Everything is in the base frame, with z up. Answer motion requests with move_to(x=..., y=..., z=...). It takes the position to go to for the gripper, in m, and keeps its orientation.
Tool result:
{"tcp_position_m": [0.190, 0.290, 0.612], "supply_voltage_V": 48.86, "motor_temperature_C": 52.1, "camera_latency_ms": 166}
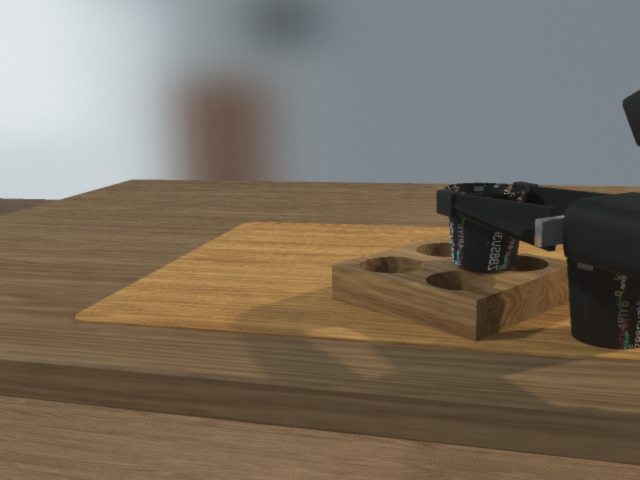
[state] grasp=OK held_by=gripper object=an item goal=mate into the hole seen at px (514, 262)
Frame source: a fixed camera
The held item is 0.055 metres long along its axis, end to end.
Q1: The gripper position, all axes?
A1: [0.190, 0.290, 0.612]
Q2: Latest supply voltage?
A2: 48.86 V
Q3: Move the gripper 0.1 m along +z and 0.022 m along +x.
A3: move_to(x=0.212, y=0.290, z=0.712)
